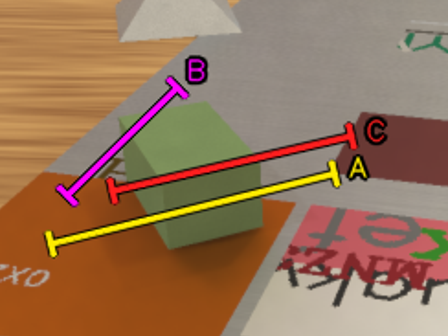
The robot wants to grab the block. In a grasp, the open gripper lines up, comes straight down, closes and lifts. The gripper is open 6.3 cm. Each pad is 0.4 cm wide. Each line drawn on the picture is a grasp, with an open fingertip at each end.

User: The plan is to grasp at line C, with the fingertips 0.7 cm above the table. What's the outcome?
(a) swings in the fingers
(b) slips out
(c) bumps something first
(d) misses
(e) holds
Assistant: e
